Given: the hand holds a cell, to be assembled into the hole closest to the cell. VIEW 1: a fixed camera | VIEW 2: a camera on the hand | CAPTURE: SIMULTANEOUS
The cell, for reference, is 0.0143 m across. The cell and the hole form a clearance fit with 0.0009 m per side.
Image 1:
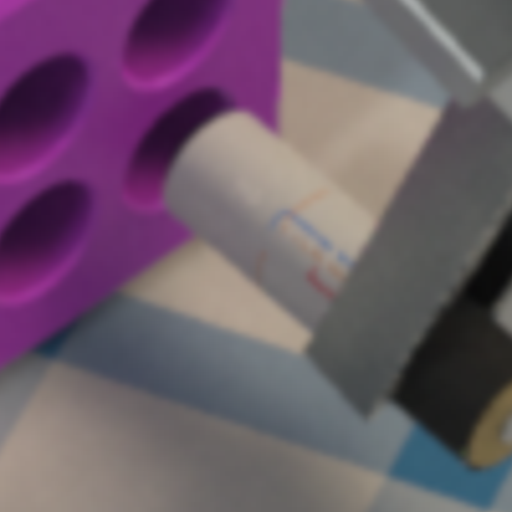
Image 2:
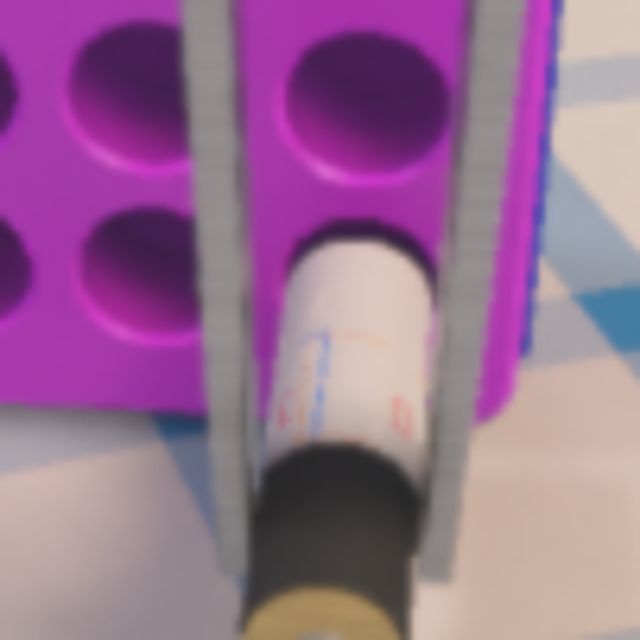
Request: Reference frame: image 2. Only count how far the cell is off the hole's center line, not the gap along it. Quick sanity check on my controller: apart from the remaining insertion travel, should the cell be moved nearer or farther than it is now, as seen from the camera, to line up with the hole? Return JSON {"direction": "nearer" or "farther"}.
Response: {"direction": "farther"}
